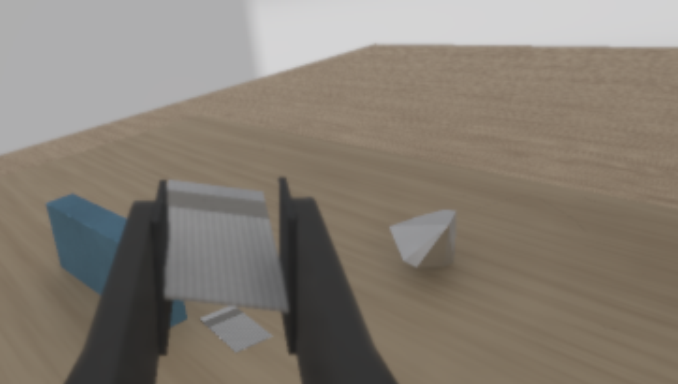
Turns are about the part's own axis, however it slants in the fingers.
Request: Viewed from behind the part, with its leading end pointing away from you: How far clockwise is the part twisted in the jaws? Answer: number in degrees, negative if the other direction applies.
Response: 11
